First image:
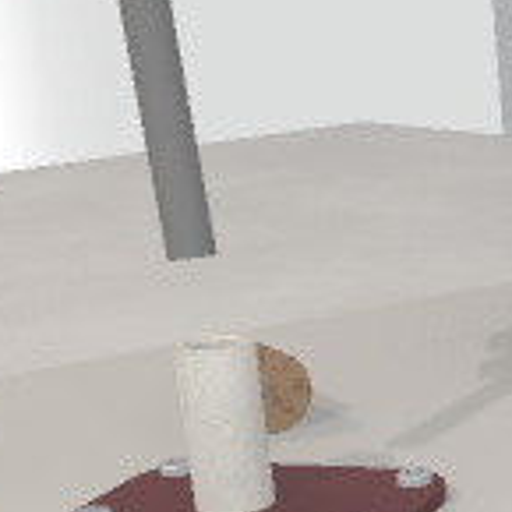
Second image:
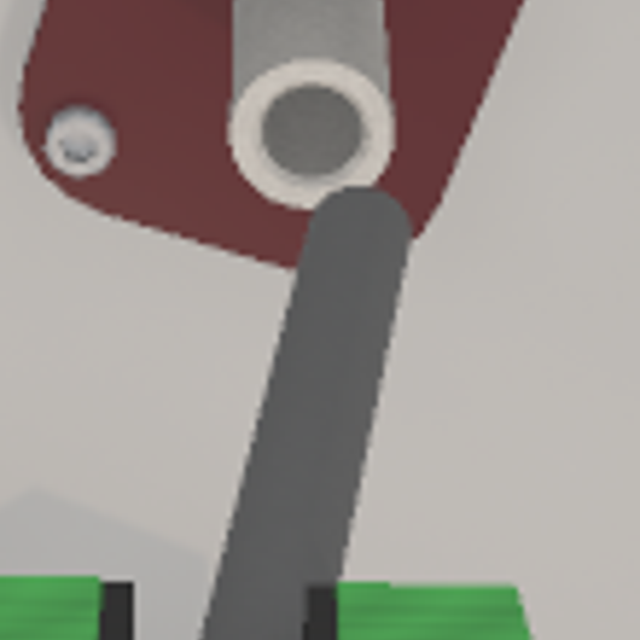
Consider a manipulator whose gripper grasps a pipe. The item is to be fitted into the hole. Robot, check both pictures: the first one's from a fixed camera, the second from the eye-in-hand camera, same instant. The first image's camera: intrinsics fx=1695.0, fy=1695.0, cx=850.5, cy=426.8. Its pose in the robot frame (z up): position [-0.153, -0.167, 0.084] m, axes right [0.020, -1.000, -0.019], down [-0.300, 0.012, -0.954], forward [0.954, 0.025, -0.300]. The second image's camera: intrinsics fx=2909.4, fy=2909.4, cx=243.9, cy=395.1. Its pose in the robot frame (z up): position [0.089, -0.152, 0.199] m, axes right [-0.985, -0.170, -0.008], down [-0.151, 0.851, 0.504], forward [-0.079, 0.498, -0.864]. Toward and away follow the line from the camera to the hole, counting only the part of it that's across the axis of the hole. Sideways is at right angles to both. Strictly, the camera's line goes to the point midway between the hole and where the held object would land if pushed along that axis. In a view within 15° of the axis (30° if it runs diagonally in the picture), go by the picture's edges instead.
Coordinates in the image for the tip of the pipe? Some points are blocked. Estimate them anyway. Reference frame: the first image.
(192, 257)

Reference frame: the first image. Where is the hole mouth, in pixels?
(213, 342)

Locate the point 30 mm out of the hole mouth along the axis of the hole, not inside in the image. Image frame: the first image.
(184, 124)

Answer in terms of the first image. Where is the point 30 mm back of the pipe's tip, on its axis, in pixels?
(150, 31)

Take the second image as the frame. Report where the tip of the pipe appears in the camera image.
(360, 230)

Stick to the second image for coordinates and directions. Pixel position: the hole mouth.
(312, 135)

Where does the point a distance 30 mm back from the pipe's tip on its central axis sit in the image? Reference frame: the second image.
(291, 522)

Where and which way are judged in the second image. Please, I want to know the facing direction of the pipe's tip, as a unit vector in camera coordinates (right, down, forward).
[0.15, -0.57, 0.81]

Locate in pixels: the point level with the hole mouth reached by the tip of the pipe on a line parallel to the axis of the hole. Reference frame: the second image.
(355, 143)

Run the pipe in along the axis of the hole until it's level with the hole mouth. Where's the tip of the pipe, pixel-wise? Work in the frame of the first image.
(204, 347)

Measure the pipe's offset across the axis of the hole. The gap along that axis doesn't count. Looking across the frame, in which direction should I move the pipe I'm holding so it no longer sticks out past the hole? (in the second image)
To the left.

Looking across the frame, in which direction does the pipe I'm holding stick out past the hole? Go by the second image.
To the right.

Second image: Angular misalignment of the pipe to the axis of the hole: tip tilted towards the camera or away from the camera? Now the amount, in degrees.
Towards, 4 degrees

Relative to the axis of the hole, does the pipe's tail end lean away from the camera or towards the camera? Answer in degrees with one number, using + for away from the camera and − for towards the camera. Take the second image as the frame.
4

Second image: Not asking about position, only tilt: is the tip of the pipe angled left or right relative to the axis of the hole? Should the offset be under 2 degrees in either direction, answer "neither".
Right

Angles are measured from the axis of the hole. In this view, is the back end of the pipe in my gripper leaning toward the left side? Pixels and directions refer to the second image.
Yes

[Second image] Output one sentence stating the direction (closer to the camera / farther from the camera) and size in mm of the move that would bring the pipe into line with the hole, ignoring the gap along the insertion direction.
Move it 0.8 mm closer to the camera.

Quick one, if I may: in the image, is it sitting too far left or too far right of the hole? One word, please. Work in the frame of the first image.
left

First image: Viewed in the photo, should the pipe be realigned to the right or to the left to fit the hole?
Right
